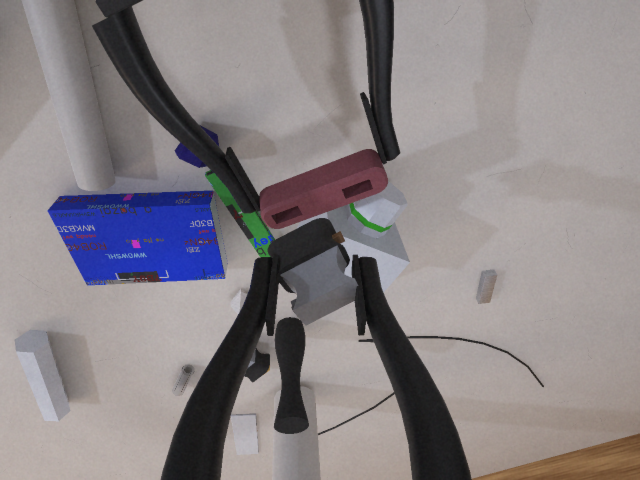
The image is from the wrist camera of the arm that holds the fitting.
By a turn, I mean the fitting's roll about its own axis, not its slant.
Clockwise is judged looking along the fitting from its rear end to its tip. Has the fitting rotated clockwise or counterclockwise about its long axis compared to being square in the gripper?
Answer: Counterclockwise
